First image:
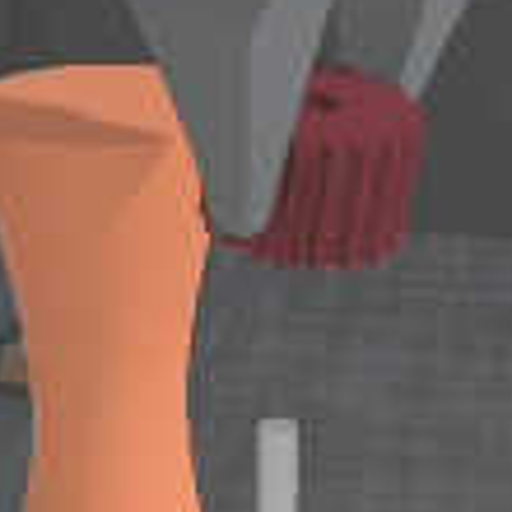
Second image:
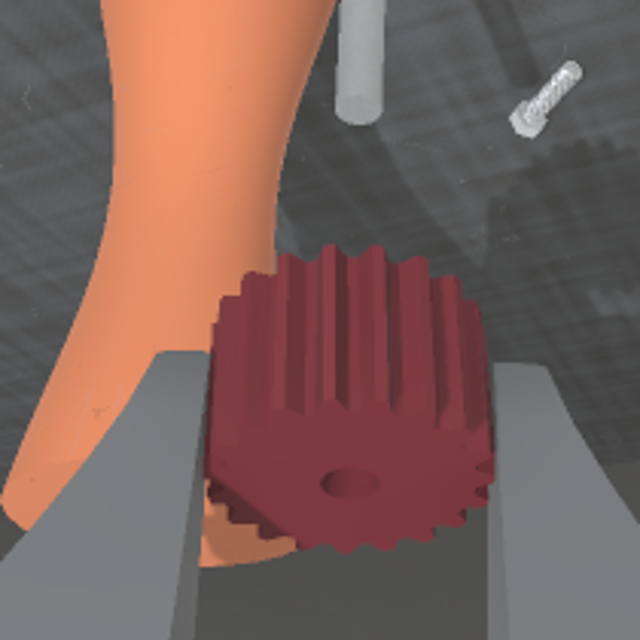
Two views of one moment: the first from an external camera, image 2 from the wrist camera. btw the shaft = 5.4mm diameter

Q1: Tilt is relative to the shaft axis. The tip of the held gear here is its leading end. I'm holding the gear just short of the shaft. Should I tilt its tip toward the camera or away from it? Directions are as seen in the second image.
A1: Toward the camera.
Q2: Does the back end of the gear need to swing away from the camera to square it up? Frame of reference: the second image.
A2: Yes
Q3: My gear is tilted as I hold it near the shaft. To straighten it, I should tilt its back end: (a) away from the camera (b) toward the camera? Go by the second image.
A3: a
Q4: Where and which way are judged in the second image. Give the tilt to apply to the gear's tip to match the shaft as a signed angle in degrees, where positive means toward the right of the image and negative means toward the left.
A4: +2°
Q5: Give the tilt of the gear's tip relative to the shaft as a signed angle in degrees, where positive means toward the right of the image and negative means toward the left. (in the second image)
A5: -2°
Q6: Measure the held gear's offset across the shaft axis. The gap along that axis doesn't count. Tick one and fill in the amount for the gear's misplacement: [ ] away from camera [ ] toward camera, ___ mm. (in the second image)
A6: Toward camera, 3.4 mm
